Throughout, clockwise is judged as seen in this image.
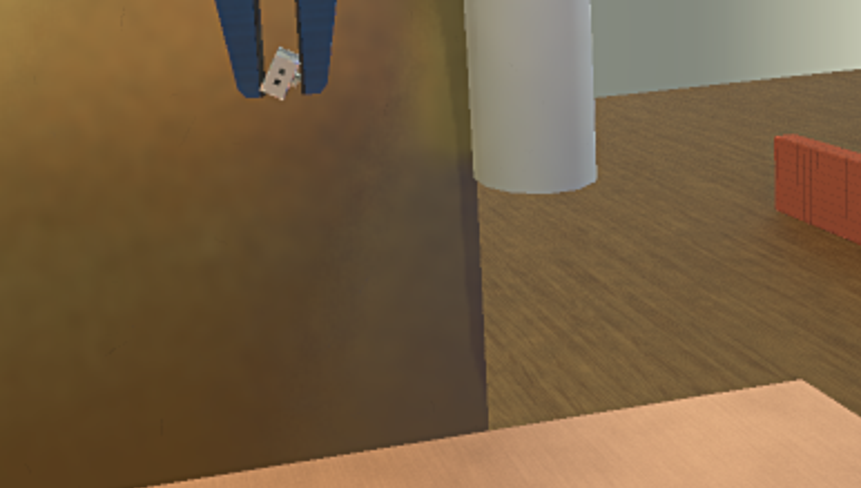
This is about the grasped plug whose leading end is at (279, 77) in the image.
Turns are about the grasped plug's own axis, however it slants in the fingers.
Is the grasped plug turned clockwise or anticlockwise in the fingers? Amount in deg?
28° clockwise
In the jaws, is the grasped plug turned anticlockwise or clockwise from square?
Clockwise
